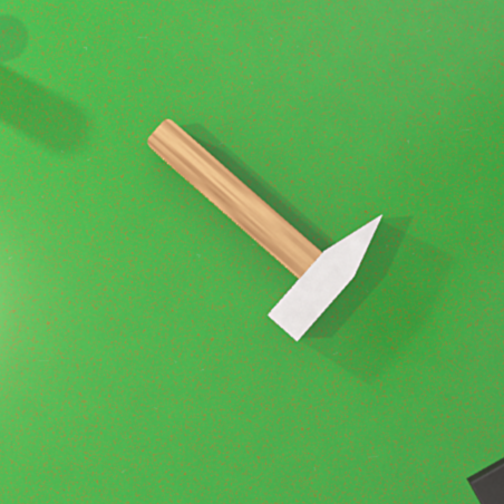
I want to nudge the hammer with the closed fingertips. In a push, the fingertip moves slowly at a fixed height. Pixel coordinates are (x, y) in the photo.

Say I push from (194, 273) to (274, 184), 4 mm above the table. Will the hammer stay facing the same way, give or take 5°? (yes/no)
no
